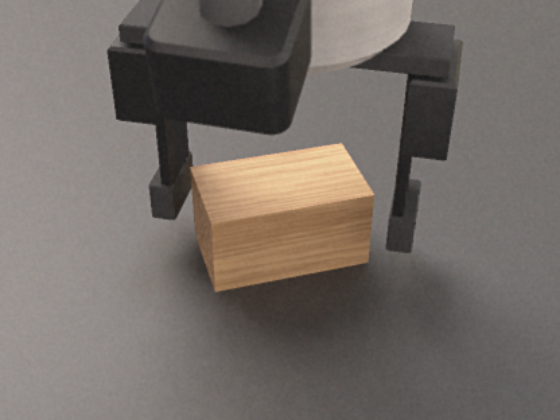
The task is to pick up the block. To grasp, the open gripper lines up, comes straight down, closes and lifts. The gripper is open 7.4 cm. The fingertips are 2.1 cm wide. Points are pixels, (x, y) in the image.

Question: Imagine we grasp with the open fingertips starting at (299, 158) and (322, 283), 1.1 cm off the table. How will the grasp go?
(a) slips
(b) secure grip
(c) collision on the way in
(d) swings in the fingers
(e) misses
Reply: b
